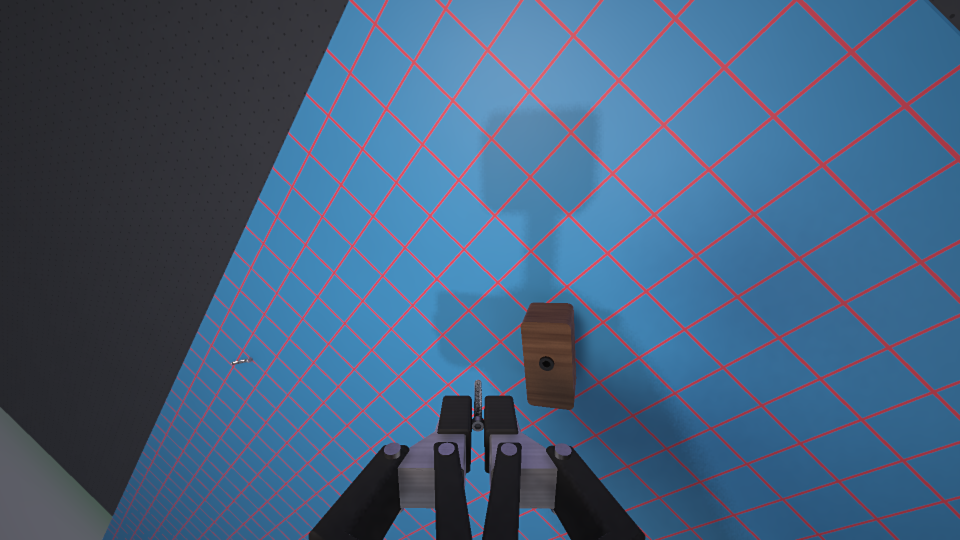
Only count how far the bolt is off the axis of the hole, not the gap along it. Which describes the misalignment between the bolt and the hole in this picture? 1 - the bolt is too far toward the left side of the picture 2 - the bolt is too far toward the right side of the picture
1

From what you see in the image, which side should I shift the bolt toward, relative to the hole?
The right

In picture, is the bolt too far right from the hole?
No

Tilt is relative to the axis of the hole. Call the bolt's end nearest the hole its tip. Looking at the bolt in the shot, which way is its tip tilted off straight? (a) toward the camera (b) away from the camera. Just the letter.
b

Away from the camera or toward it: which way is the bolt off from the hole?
toward

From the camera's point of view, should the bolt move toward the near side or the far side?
Toward the far side.

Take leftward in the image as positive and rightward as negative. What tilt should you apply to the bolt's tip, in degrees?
-16°
